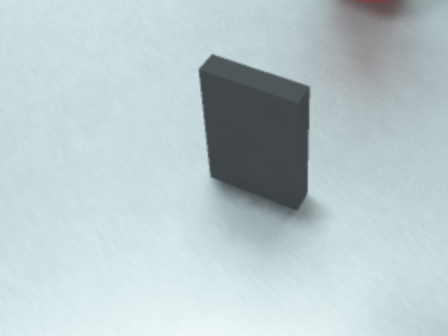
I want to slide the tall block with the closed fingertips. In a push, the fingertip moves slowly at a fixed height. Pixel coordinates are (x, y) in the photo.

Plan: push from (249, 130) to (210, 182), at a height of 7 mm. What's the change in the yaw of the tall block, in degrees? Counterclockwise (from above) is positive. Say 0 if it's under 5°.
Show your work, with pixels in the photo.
In the photo, it goes mostly down.
The center of mass is at (256, 135). Projected to the push's height, it's at (258, 177).
The push's line passes left of the center of mass.
Pushing down, left of the center of mass, turns it counterclockwise.
Answer: 28
